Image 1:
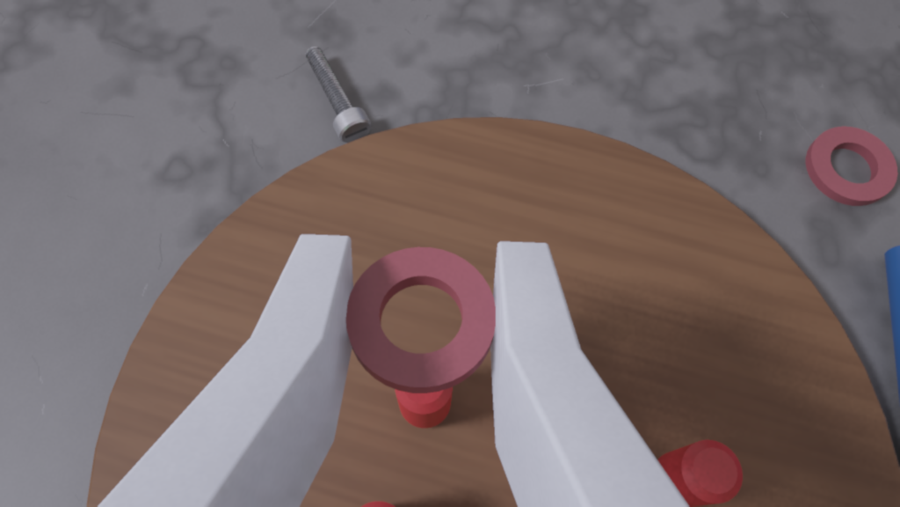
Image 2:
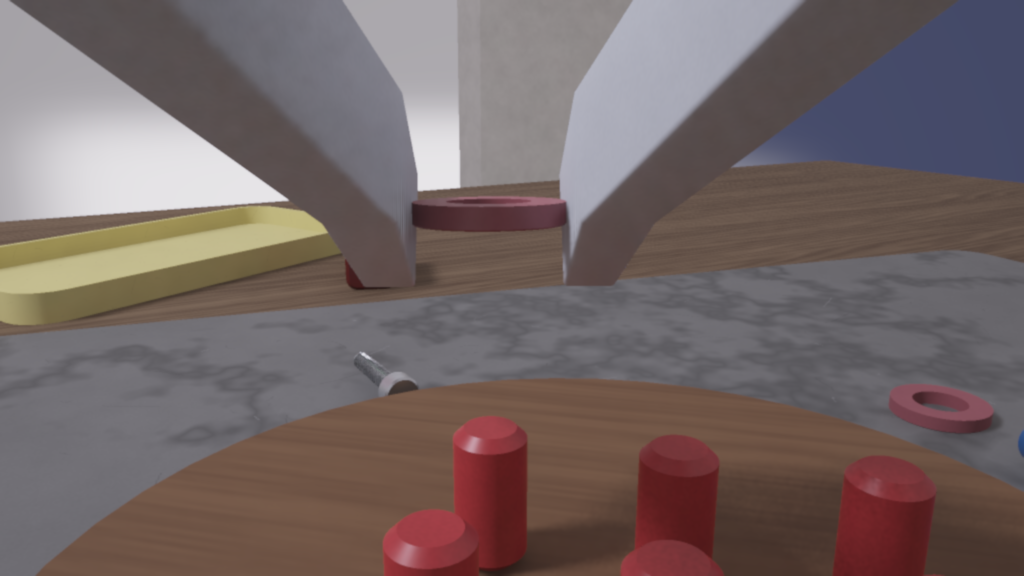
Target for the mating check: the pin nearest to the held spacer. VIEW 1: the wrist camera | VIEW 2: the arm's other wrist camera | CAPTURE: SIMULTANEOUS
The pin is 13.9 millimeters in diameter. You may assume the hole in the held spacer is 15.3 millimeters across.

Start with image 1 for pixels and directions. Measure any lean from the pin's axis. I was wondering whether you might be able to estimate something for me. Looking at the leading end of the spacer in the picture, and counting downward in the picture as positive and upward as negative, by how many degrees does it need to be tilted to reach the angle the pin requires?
-5°
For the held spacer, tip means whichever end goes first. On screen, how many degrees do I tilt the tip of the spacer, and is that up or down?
5°, up
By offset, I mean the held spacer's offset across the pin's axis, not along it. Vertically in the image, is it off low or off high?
High
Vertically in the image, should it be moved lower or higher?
Lower
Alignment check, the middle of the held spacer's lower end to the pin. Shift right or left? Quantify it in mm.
0 mm
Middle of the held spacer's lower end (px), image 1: (421, 322)
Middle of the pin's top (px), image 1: (423, 382)
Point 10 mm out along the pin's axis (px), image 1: (422, 373)
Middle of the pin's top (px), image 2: (490, 427)
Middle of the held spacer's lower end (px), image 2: (489, 224)
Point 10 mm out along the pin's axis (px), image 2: (490, 376)
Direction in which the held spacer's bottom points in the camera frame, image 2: [0.01, 0.99, 0.16]
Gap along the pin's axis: 38 mm
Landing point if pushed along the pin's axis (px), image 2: (490, 418)
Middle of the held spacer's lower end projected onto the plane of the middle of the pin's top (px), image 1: (424, 367)
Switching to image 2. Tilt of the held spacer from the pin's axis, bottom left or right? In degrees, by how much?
0 degrees
